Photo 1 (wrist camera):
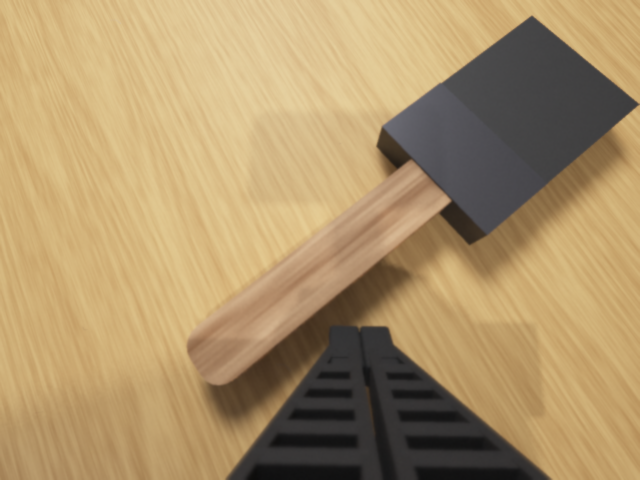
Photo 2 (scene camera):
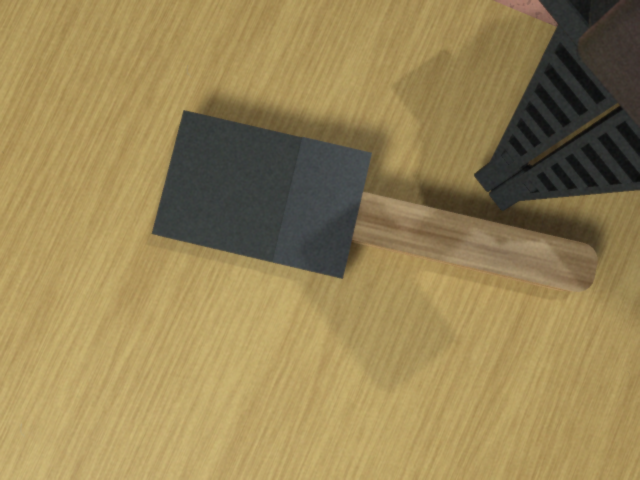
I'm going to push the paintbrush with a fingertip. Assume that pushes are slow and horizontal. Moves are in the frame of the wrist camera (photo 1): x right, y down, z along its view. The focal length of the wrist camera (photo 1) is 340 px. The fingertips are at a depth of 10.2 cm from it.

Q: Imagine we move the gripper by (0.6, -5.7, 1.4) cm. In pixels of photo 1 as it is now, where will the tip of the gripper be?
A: (370, 156)

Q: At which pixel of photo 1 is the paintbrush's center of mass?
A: (439, 176)

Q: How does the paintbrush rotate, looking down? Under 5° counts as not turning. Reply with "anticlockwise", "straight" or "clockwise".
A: clockwise
